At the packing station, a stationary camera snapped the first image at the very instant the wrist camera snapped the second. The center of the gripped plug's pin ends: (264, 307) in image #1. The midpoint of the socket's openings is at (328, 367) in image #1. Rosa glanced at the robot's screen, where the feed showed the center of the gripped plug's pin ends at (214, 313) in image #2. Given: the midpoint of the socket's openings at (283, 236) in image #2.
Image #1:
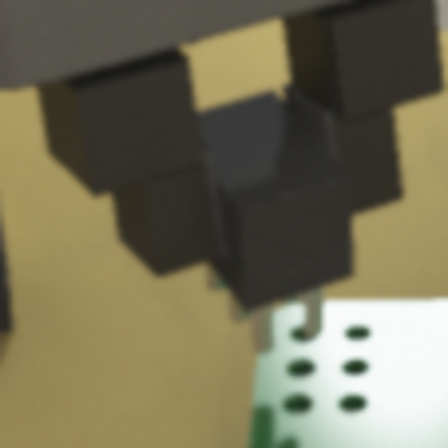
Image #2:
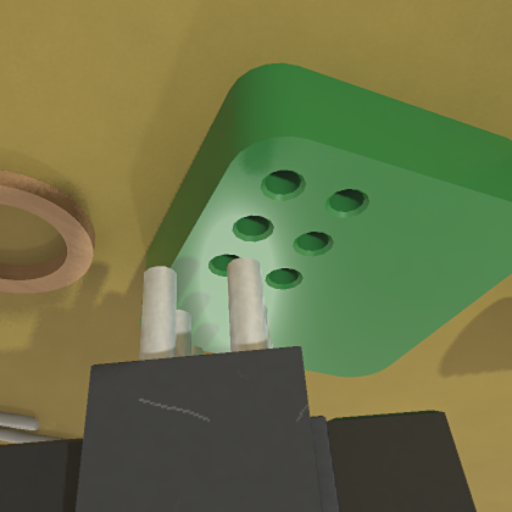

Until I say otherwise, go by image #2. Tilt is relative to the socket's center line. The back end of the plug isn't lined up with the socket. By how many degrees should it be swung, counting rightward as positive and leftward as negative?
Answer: -2°
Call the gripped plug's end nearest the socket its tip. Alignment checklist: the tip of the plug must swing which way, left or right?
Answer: right
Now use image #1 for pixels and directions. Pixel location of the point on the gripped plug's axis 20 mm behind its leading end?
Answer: (261, 233)
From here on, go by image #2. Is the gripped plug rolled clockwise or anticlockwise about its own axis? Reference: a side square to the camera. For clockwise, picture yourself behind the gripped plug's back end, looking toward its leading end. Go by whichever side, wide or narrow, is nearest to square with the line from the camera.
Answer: Anticlockwise
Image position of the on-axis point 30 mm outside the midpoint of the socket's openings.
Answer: (296, 394)
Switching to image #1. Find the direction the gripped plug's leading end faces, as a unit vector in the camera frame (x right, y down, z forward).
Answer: [0.00, 0.84, 0.54]
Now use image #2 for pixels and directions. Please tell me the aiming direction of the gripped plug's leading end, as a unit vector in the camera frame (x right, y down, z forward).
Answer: [-0.03, -0.78, 0.62]
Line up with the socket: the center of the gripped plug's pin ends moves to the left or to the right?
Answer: Right
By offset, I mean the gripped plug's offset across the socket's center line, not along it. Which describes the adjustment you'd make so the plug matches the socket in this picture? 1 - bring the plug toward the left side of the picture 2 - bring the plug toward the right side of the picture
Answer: 2
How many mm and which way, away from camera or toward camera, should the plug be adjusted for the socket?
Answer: 4.2 mm away from the camera.
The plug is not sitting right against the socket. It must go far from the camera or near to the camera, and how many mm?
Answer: Far from the camera, by 4.2 mm.
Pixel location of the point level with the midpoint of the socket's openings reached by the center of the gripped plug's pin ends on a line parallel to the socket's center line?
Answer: (214, 224)
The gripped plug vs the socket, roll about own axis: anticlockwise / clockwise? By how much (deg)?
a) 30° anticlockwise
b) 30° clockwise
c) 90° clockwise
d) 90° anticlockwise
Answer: a
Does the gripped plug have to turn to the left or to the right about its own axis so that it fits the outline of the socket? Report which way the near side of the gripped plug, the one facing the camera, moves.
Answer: Right
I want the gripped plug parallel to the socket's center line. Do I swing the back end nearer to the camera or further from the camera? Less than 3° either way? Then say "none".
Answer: none
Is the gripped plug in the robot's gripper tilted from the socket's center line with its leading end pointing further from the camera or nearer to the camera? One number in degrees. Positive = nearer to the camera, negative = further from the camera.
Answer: 1
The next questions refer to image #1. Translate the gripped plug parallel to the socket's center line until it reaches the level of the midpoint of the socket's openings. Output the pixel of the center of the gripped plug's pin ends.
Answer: (270, 372)
